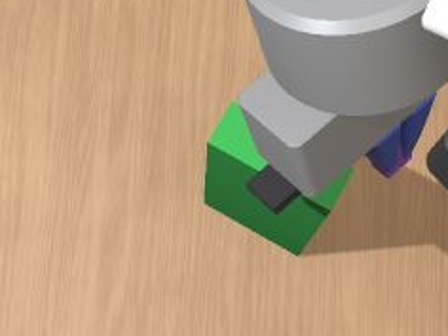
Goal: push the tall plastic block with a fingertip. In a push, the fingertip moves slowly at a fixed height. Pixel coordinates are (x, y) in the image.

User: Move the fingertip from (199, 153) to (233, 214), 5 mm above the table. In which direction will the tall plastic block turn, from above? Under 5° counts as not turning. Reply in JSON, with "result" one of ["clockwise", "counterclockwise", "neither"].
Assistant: {"result": "counterclockwise"}
